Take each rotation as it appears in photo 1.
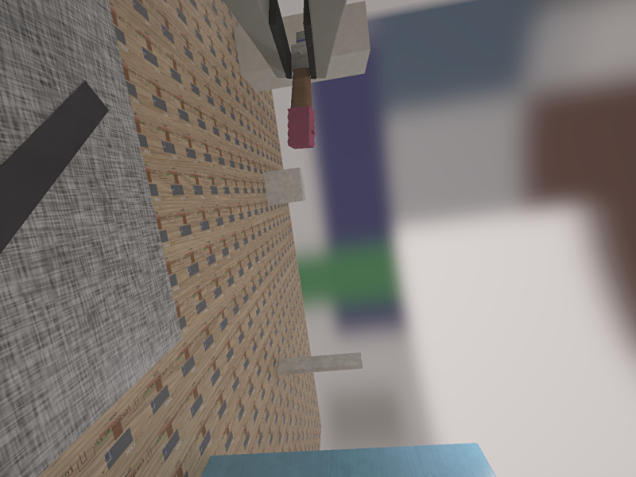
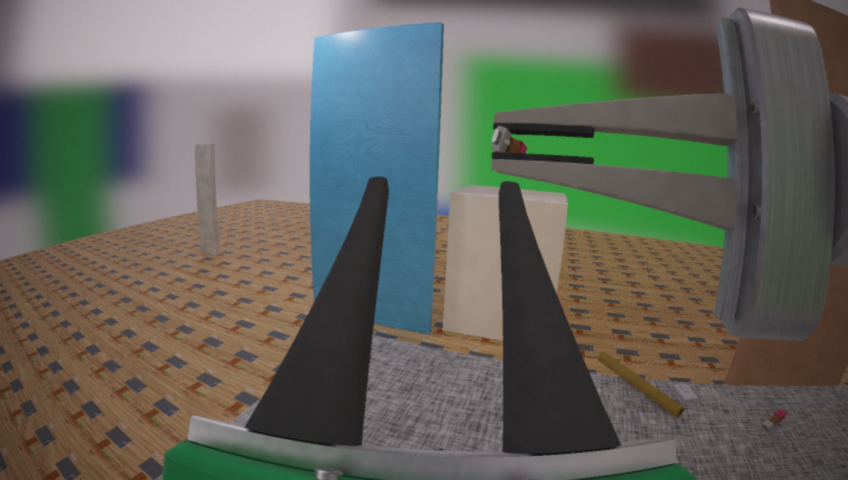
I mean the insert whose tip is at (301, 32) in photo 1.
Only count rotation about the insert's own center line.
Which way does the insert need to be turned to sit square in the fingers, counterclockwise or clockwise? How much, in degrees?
Clockwise, 16°
